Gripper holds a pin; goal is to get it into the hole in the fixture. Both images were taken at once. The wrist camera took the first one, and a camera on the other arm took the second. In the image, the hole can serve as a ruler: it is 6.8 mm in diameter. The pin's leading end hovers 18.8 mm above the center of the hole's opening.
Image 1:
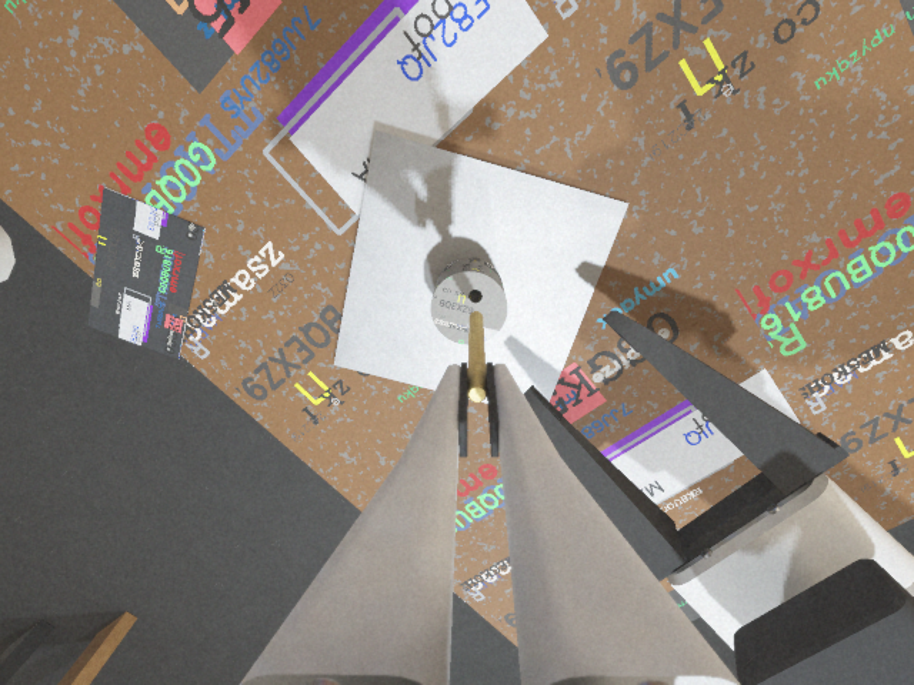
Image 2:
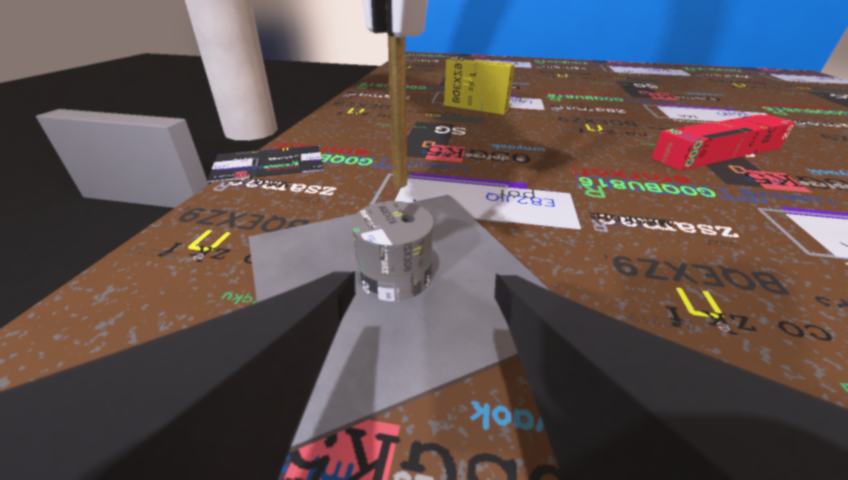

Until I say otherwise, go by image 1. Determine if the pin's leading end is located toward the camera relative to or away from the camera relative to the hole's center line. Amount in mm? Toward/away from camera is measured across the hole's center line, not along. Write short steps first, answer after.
Image 1: tip at (476, 317), hole at (475, 296)
Image 2: tip at (400, 185), hole at (408, 218)
Let g be the gap along the axis, d the offset away from image 1's camera, and s the offset to the right in image 1
s ≈ 0.0 mm
In image 1 it looks 9.4 mm out along the axis: 0.29 g + 0.96 d = 9.4
In image 2 it looks 14.5 mm out along the axis: 0.85 g - 0.34 d - 0.41 s = 14.5
Solving: g = 18.7 mm, d = 4.1 mm
Answer: Away, 4.1 mm
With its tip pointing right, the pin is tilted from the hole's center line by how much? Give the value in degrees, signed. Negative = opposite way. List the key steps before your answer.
Tip at (476, 317)
50 mm back along its center line: (476, 365)
If it were straight, that would be at (477, 365)
The difference has a component of 0.7 px left
At about 2.9 px/mm, that's 0.7 / 2.9 = 0.2 mm
Its rear end leans asin(0.2 / 50) = 0° that way
Answer: 0
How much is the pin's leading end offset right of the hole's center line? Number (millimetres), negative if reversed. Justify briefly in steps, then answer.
Tip at (476, 317), hole at (475, 296)
Gap along the axis ≈ 18.8 mm
Pushed straight in, it lands at (475, 304)
Its miss has a component of 0.0 px right
Scale that way ≈ 2.06 px/mm
Offset = 0.0 / 2.06 = 0.0 mm
Answer: 0.0
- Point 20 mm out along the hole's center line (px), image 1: (475, 309)
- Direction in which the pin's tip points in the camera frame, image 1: [0.03, -0.38, 0.92]
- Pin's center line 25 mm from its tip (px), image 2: (398, 128)
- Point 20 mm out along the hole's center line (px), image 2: (407, 180)
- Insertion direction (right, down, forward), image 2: [-0.02, 0.82, 0.58]
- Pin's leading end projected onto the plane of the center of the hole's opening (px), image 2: (401, 221)
